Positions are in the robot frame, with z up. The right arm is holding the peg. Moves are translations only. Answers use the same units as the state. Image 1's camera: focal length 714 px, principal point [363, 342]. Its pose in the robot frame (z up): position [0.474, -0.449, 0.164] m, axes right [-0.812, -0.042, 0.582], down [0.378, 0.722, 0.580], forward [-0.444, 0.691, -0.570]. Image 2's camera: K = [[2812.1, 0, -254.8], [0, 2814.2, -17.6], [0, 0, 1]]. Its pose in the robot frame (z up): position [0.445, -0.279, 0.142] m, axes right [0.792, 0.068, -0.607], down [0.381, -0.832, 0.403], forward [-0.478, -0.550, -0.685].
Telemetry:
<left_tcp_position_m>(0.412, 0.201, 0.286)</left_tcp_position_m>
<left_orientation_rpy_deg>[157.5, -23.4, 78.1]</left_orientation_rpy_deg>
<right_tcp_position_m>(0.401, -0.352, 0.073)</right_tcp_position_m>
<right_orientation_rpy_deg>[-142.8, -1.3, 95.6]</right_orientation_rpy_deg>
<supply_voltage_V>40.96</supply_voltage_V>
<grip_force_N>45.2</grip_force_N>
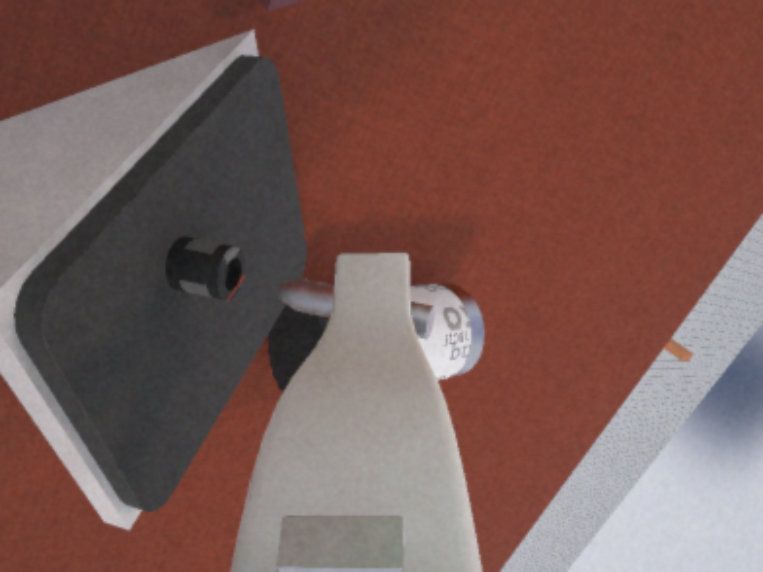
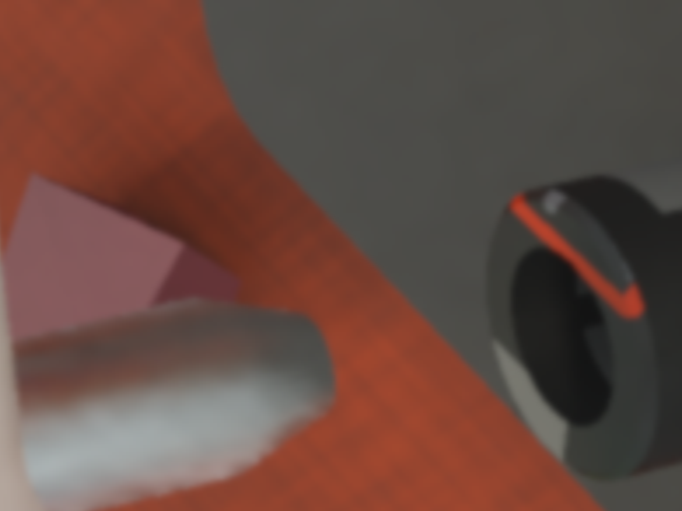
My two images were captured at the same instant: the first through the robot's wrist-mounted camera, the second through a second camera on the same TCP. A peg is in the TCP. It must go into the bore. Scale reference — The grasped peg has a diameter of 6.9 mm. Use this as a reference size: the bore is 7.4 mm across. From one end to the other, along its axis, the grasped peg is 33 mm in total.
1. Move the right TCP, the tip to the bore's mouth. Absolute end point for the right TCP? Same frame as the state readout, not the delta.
(0.408, -0.353, 0.063)
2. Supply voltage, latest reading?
40.96 V
